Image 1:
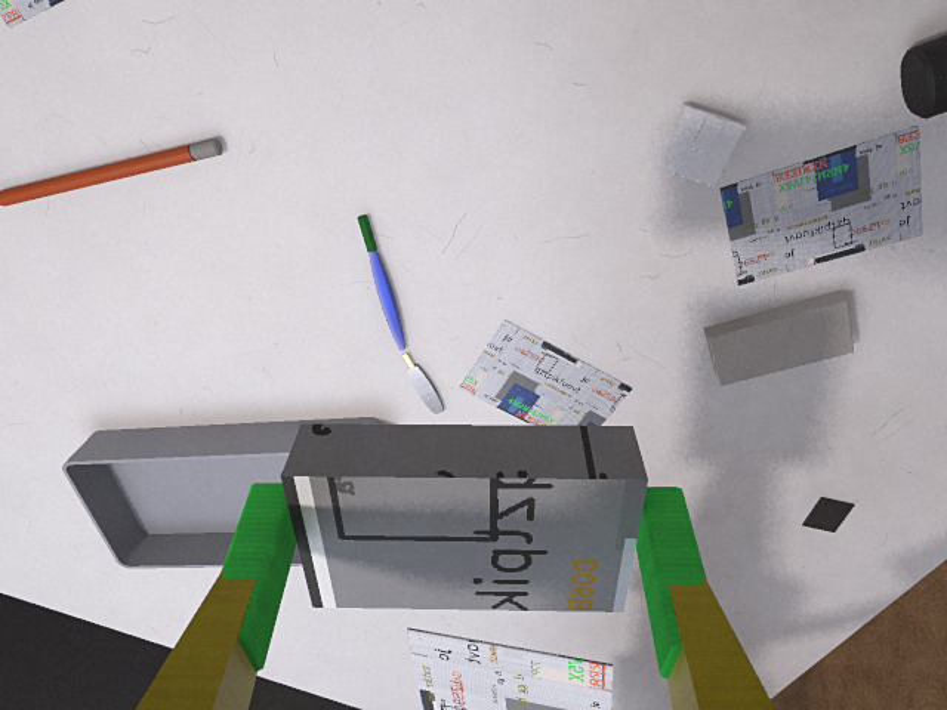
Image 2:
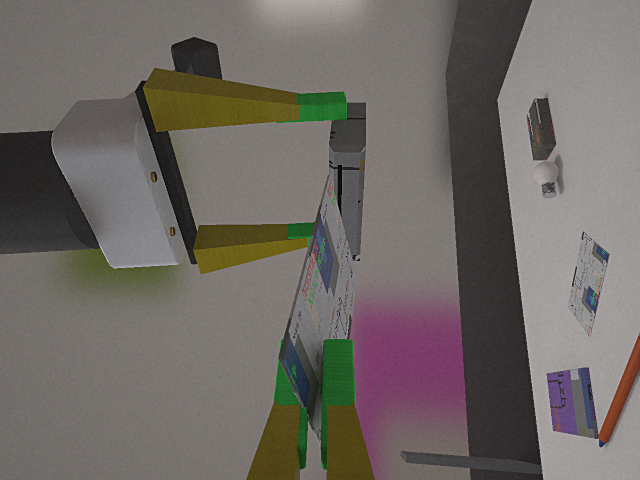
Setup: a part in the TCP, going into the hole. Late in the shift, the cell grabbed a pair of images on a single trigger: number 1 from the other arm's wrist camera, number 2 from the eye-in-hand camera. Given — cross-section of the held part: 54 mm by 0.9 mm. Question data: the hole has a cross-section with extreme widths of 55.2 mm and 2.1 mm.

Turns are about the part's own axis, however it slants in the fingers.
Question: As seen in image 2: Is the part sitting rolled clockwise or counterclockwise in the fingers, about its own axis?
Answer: Counterclockwise
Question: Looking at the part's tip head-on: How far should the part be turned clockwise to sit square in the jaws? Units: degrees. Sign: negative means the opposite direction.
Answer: -13
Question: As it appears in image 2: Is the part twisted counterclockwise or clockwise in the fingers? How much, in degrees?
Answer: Counterclockwise, 13 degrees
